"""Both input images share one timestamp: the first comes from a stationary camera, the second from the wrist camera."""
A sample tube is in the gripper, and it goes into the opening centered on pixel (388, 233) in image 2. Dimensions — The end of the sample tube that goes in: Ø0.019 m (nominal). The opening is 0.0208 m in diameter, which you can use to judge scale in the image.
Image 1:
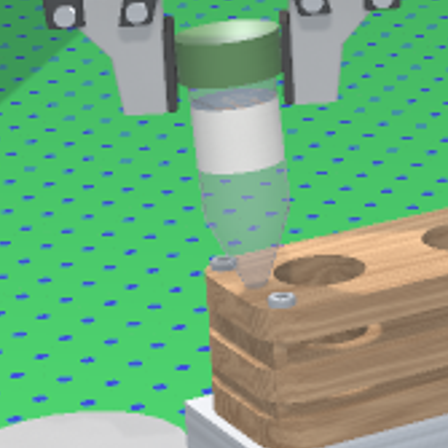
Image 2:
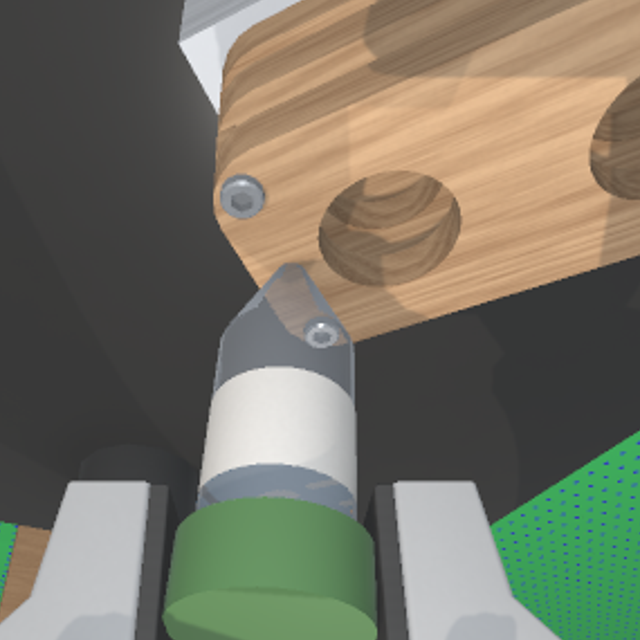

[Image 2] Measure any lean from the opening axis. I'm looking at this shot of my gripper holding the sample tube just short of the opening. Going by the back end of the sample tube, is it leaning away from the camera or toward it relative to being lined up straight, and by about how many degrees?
Toward the camera, 3°
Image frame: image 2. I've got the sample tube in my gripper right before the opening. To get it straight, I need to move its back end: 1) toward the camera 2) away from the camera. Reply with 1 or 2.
2
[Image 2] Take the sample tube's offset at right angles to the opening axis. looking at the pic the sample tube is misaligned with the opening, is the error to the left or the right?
to the left
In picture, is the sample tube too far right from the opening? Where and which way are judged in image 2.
No
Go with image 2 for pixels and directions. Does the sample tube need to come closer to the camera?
Yes.
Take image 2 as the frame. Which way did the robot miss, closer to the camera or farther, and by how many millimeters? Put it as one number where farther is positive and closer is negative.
+5.5 mm
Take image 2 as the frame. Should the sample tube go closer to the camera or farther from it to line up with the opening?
Closer
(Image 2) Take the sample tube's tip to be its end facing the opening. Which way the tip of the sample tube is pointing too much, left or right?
It points too much to the right.
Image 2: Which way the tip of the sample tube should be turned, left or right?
It should be turned to the left.
